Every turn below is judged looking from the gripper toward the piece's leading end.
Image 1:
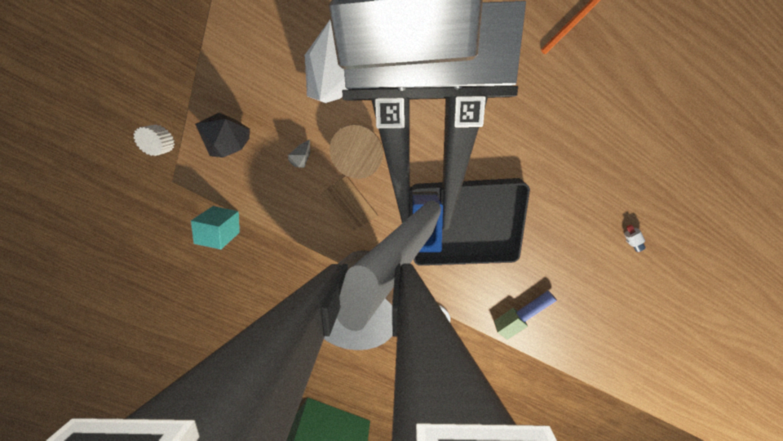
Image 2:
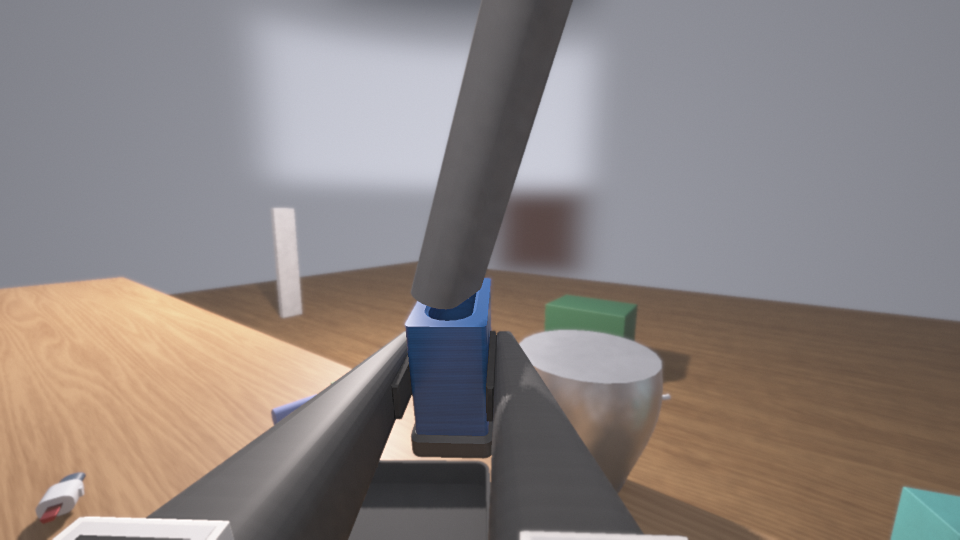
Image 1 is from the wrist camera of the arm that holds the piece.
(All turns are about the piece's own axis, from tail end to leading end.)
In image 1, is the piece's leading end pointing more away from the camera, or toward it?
away
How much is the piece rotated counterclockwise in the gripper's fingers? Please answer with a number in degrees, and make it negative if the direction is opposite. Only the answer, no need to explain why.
-19
